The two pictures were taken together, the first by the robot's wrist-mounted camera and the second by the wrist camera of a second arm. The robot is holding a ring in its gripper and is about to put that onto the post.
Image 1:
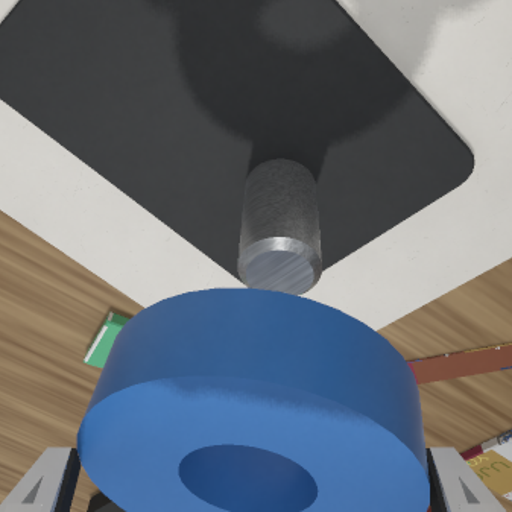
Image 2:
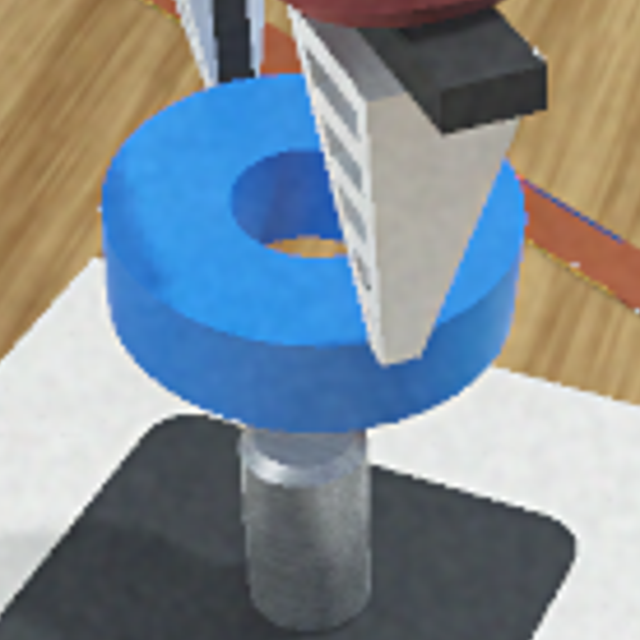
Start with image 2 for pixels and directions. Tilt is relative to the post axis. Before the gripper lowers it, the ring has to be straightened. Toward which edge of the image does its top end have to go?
Left
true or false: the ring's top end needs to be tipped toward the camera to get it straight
false
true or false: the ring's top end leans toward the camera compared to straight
true
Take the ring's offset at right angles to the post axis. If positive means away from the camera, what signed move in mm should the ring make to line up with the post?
+3.0 mm
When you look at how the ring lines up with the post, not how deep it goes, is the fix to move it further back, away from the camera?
Yes
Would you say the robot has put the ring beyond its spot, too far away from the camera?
No
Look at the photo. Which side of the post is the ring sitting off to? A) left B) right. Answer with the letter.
B
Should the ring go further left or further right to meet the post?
left
